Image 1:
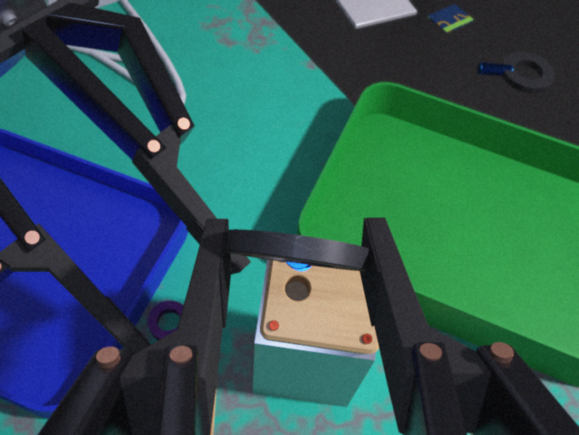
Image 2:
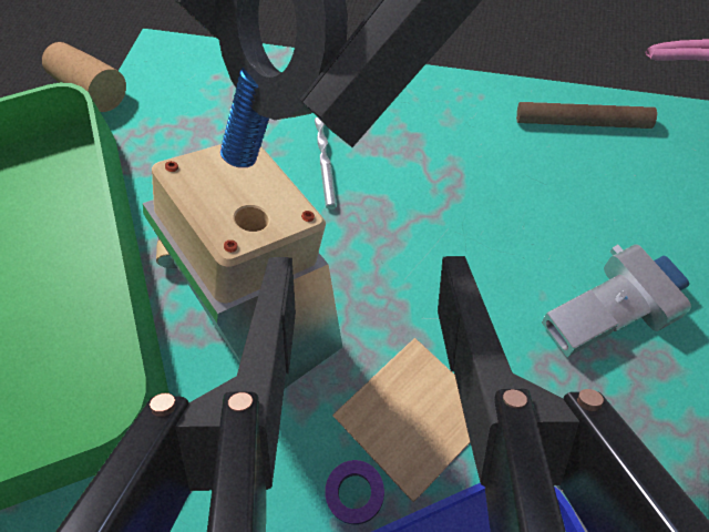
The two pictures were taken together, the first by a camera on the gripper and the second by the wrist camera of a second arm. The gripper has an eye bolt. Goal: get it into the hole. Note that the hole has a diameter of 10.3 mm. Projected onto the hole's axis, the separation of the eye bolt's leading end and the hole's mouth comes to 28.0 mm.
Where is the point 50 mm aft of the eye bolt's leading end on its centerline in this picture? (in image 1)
(295, 248)
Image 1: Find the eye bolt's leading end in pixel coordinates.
(301, 257)
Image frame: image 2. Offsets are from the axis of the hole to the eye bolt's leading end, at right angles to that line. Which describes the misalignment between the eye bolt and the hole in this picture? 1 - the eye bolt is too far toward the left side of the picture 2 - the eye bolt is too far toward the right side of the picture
1
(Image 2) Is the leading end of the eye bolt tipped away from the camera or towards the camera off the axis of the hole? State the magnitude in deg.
towards, 2°
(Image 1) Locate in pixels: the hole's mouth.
(297, 288)
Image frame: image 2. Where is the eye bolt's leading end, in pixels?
(238, 156)
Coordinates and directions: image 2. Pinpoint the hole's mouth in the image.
(252, 218)
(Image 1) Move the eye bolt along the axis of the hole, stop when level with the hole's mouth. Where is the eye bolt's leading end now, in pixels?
(298, 269)
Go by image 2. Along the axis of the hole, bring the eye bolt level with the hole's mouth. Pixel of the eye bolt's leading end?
(231, 227)
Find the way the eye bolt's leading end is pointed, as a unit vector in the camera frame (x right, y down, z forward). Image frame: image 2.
[-0.35, 0.64, 0.68]
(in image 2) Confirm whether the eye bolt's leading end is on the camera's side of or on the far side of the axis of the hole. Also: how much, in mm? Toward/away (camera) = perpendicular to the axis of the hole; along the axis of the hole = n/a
camera's side, 4.8 mm
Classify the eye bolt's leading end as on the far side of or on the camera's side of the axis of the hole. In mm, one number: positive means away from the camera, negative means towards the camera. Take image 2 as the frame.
-4.8
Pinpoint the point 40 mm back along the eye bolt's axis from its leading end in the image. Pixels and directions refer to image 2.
(277, 18)
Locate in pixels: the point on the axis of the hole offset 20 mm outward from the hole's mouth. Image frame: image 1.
(299, 281)
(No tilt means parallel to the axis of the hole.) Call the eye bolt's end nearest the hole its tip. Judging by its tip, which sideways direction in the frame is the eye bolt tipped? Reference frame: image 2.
Left
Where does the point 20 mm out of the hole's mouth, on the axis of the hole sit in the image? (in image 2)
(257, 169)
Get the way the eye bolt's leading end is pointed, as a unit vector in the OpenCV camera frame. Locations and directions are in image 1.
[0.05, 0.12, 0.99]
